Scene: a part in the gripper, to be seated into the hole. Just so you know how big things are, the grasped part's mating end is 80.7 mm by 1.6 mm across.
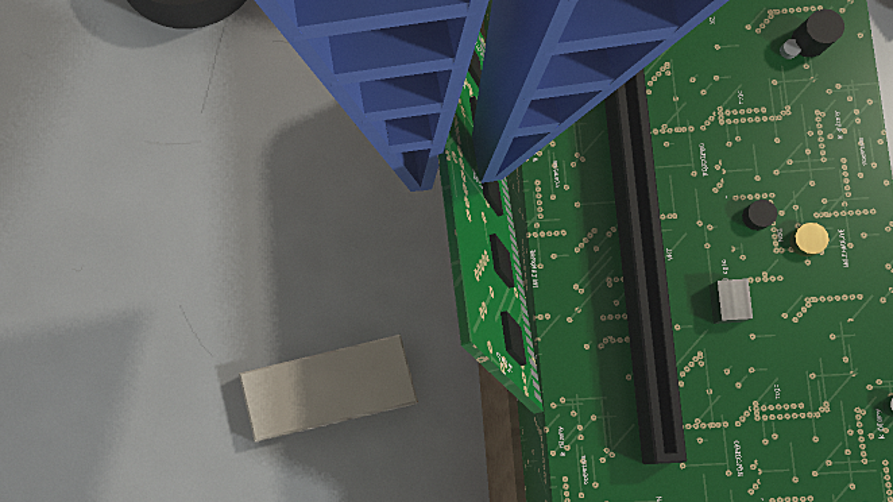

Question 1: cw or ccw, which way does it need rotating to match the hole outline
cw

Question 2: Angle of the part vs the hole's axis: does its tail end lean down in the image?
no

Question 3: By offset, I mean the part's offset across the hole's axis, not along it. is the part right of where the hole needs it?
no

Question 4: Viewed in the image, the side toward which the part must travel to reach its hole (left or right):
Right

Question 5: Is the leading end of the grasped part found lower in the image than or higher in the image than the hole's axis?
higher

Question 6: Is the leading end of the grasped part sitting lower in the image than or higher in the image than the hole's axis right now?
higher

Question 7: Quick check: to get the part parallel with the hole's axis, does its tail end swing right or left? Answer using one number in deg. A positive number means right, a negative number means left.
30

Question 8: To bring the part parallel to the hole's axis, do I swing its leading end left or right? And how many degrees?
30° left

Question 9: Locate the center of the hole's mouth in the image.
(649, 257)

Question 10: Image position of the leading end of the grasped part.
(506, 208)

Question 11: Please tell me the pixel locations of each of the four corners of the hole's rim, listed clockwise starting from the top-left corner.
(624, 77), (635, 77), (675, 446), (664, 447)

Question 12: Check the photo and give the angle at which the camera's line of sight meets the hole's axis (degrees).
25

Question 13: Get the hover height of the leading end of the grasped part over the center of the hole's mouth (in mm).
22.9

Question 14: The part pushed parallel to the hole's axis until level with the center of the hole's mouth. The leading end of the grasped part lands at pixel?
(482, 243)

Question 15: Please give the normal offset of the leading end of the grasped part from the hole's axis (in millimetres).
34.4
